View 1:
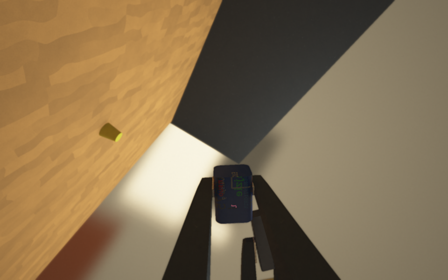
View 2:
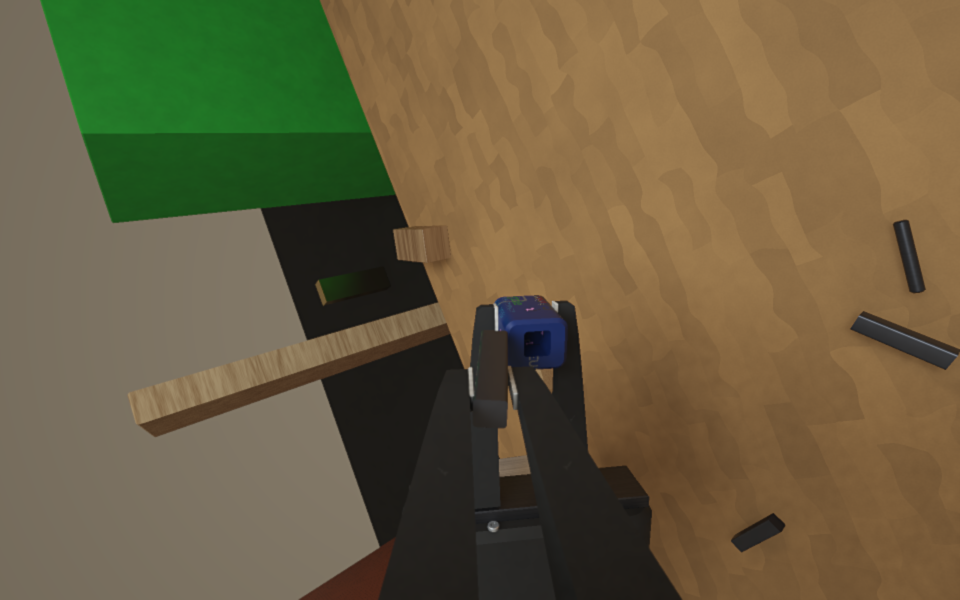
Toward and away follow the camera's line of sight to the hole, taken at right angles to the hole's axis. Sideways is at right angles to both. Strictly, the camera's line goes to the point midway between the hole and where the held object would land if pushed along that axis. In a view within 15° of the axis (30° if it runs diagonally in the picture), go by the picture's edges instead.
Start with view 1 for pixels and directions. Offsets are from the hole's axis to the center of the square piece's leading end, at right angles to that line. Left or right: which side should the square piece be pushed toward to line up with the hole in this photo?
left
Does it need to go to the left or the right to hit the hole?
left
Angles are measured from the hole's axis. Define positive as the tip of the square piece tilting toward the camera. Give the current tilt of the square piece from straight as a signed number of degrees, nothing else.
-6.6
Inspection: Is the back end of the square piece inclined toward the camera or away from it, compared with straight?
The back end is inclined 6.6° toward the camera.
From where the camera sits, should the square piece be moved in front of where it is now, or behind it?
in front
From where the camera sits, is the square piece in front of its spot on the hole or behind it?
behind
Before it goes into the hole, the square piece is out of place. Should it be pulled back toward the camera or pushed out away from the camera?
Pulled back
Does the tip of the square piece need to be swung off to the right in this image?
Yes.
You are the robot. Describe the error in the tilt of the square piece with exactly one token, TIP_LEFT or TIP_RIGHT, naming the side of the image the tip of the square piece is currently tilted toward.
TIP_LEFT
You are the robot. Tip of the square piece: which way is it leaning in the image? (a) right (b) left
b
